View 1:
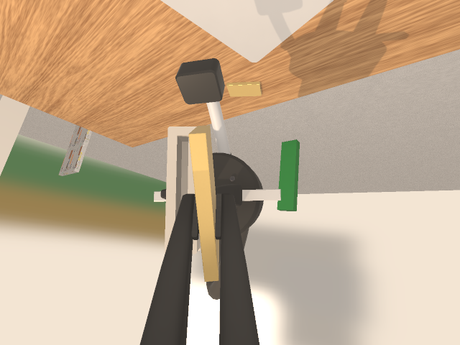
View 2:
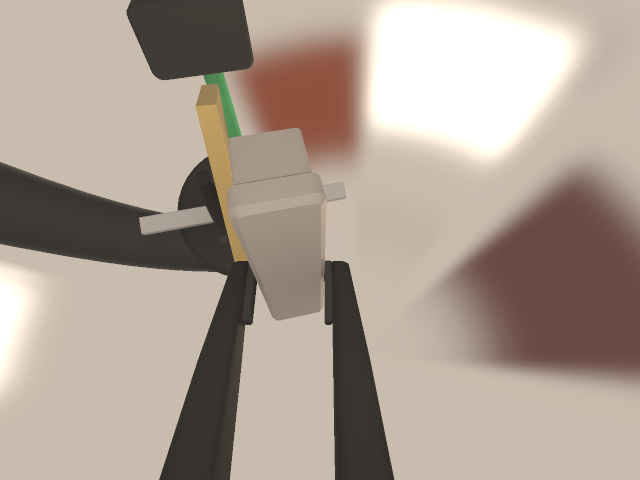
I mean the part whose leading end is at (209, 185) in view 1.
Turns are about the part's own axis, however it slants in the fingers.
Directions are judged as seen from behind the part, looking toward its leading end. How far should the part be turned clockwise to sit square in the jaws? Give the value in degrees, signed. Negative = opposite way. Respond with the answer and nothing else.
3

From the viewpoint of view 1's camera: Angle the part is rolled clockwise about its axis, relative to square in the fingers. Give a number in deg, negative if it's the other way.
-3

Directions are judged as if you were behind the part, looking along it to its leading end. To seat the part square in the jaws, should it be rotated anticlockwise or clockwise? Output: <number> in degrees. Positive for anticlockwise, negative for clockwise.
-3

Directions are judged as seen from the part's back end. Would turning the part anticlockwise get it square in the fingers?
No
